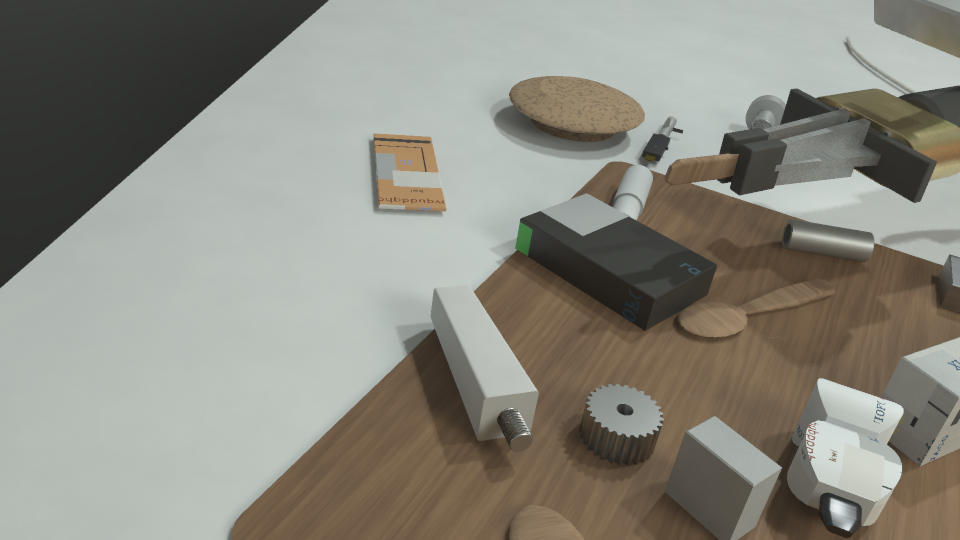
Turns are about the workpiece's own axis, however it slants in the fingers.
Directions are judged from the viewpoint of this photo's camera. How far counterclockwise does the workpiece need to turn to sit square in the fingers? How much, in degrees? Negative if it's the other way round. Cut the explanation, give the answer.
8
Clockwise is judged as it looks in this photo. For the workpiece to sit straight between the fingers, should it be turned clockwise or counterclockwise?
Counterclockwise
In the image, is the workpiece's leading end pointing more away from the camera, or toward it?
Toward
